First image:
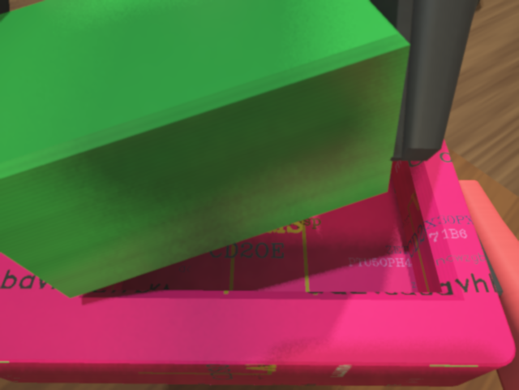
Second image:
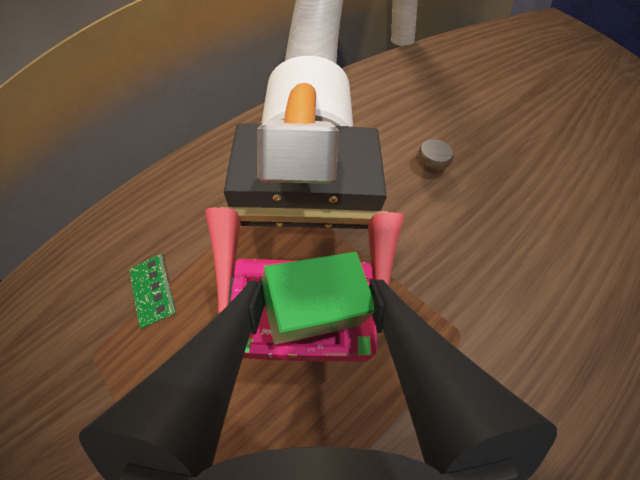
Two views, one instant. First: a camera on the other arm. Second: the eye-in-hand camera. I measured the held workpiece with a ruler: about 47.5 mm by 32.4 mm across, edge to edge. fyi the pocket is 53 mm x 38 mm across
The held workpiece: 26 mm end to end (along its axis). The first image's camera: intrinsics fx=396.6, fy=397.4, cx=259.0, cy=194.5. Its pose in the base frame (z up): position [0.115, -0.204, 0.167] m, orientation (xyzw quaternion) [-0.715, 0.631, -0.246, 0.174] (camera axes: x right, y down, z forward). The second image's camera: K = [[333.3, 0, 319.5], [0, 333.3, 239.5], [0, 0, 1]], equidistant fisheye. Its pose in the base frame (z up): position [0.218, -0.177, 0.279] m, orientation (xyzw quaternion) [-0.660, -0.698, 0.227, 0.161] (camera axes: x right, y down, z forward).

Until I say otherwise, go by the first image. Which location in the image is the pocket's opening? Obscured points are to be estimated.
(270, 184)
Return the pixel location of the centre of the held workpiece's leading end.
(210, 166)
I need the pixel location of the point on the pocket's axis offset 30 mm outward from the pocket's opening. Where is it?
(275, 30)
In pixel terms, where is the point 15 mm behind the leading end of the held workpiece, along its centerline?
(180, 98)
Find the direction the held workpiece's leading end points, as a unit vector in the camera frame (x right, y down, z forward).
[0.17, 0.57, 0.80]
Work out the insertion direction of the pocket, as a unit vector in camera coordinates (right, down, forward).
[0.00, 0.57, 0.82]
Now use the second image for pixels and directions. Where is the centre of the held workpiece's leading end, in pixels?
(310, 306)
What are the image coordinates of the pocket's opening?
(291, 308)
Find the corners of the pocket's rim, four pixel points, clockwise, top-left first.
(246, 275), (339, 278), (340, 343), (240, 340)
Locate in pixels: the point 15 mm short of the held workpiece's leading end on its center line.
(316, 296)
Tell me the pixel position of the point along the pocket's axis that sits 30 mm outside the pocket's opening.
(290, 286)
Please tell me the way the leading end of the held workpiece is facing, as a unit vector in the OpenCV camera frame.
[-0.23, 0.50, 0.84]
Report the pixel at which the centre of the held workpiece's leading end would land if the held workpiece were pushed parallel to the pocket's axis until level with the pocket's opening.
(310, 309)
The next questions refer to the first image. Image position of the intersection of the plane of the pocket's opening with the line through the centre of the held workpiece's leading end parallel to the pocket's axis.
(212, 183)
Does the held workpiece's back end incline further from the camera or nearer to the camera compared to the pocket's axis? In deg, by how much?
2 deg further
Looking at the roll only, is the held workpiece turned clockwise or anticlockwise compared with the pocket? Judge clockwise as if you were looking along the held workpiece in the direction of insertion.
anticlockwise
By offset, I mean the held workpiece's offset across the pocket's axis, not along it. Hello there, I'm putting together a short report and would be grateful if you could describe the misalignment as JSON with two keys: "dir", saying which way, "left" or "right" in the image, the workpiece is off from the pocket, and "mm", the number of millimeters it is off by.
{"dir": "left", "mm": 10.2}
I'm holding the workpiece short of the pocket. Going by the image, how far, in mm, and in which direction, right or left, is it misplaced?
10.2 mm, left
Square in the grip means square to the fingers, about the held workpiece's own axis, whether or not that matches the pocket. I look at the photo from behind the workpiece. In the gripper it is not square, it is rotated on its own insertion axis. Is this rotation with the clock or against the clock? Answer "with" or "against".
against
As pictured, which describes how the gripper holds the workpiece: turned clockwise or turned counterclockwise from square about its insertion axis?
It's held turned counterclockwise from square.
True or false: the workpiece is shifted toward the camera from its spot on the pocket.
False
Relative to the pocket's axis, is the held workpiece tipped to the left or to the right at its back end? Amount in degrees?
10 deg left
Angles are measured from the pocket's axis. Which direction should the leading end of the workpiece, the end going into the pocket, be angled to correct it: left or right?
left
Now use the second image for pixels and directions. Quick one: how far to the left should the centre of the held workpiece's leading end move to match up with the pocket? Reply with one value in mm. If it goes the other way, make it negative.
+10.2
